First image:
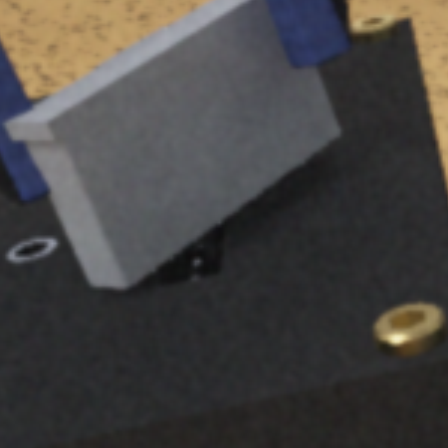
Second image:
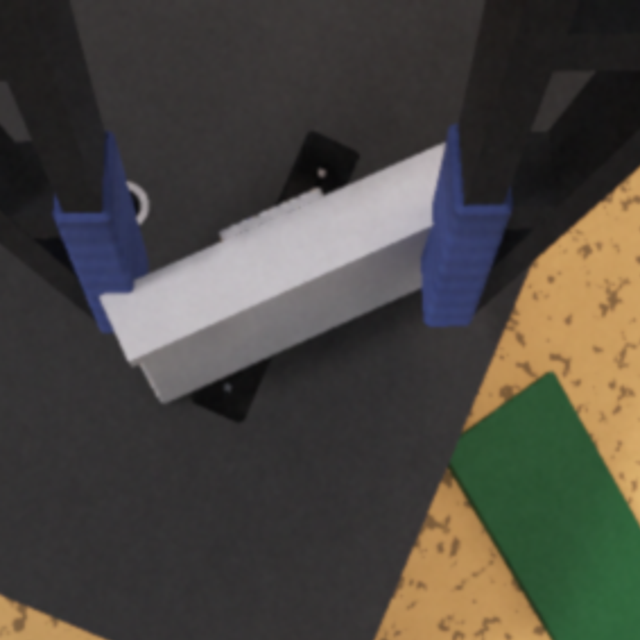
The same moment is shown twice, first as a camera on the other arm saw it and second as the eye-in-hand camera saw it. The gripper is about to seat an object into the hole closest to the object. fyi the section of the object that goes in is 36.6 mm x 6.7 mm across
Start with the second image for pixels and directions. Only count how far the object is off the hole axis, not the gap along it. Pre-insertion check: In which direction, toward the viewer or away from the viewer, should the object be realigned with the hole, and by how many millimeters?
Away from the viewer, 4.9 mm
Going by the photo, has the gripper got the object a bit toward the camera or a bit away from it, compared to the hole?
A bit toward the camera, 4.9 mm.
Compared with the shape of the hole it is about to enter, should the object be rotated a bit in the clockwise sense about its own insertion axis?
No
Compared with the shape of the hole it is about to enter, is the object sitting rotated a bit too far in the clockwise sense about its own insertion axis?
Yes
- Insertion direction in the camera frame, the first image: [0.19, 0.88, 0.44]
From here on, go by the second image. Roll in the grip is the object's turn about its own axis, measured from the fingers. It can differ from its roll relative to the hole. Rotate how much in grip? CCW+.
-24°
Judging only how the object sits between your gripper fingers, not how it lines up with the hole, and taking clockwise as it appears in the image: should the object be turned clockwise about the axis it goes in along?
Yes
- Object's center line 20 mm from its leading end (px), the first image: [156, 46]
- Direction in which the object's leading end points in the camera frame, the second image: [-0.01, 0.10, 1.00]
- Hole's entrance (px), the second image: [276, 275]
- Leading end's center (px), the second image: [289, 317]
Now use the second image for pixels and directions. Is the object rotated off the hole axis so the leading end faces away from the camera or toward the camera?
Toward
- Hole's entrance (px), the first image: [199, 213]
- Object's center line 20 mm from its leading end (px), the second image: [289, 251]
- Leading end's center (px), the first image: [223, 207]
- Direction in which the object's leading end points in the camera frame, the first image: [0.30, 0.86, 0.42]
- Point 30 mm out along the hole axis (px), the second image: [302, 175]
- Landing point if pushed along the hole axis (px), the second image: [288, 321]
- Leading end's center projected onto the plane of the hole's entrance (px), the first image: [227, 222]
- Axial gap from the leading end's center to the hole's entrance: 1.9 mm
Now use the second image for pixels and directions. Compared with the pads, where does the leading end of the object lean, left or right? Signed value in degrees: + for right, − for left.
0
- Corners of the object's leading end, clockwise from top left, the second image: [139, 355], [415, 231], [439, 280], [162, 405]
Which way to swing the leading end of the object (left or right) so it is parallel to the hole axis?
Left
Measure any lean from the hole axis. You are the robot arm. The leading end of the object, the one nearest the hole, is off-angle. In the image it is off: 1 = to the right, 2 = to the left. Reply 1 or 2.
1
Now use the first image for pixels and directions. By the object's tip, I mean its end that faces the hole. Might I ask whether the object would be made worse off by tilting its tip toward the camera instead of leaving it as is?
Yes
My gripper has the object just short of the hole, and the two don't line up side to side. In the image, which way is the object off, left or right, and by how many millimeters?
Right, 2.9 mm
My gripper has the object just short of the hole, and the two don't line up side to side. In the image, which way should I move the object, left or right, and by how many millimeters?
Left, 2.9 mm
